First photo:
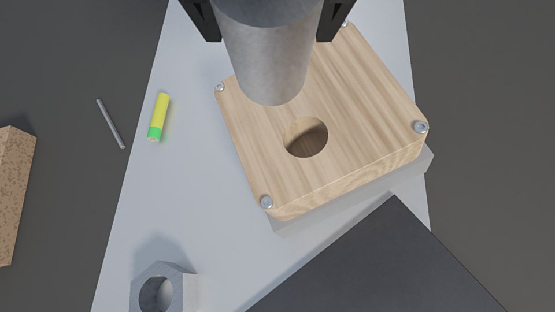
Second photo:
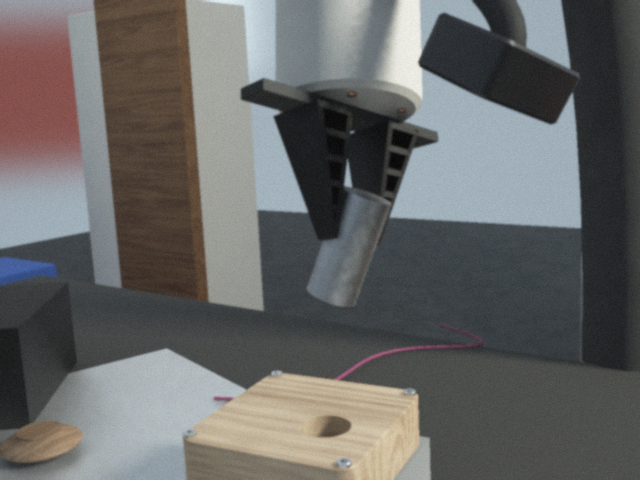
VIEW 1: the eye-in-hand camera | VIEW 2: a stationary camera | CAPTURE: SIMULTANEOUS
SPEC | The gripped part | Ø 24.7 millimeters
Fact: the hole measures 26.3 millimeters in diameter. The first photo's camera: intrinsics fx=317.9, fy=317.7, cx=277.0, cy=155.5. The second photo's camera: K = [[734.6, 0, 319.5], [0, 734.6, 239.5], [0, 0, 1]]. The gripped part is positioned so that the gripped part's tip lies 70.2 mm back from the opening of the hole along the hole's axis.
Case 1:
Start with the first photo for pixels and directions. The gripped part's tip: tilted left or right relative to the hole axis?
Left

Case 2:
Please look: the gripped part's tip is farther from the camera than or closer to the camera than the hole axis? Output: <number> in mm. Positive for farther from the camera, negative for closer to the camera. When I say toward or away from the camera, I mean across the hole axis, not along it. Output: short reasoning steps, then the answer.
The first photo: tip at (271, 72), hole at (305, 136)
The second photo: tip at (330, 296), hole at (326, 426)
Let g be the gap along the axis, d the offset away from the first photo's camera, and s the offset to the right in the first photo
s ≈ -2.8 mm
In the first photo it looks 25.6 mm out along the axis: 0.47 g + 0.88 d + 0.01 s = 25.6
In the second photo it looks 61.2 mm out along the axis: 0.91 g + 0.21 d + 0.36 s = 61.2
Solving: g = 70.3 mm, d = -8.4 mm
Answer: -8.4

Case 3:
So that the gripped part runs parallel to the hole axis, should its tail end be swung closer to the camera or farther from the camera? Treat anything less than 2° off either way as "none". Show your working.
Tip at (271, 72)
30 mm back along its center line: (269, 28)
If it were straight, that would be at (241, 5)
The difference has a component of 26.3 px closer to the camera
At about 2.62 px/mm, that's 26.3 / 2.62 = 10.0 mm
Its tail end leans asin(10.0 / 30) = 19° that way, so its tip points farther from the camera
Answer: Farther

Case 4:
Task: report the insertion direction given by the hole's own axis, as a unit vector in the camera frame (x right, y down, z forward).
[0.25, 0.38, 0.89]

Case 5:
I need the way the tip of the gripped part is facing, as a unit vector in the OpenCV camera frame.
[0.00, 0.13, 0.99]

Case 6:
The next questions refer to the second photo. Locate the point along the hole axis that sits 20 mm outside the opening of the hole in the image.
(324, 389)

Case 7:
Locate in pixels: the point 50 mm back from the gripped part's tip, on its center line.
(364, 200)

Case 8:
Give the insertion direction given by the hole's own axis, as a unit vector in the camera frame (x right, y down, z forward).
[0.05, 0.98, 0.18]

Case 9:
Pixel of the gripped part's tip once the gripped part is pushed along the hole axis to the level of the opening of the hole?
(337, 431)

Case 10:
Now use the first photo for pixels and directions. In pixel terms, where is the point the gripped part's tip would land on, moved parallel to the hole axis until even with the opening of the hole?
(305, 150)

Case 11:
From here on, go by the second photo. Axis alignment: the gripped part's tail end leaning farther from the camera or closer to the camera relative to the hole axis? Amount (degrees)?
Closer, 3°
